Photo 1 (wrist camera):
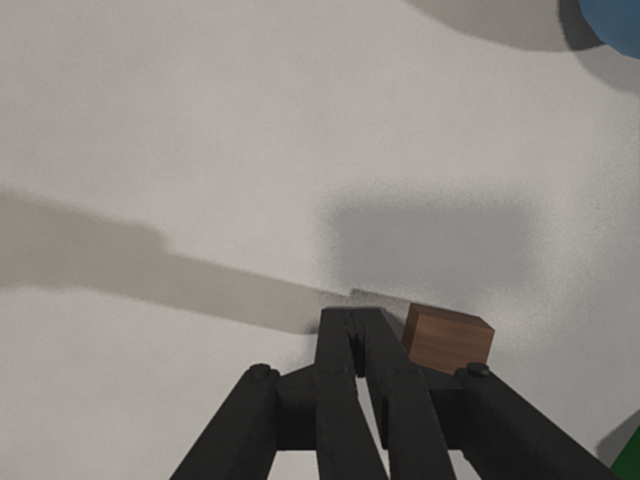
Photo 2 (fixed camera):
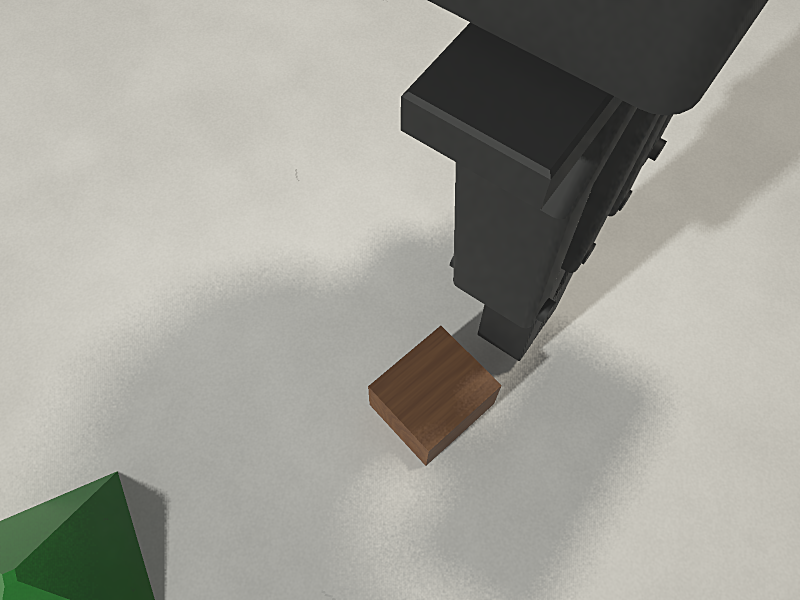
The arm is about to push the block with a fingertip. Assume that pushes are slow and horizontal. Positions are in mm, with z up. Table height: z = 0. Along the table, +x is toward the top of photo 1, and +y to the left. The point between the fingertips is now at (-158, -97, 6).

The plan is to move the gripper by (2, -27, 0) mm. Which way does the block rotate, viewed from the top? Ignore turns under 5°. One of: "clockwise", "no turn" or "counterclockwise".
clockwise
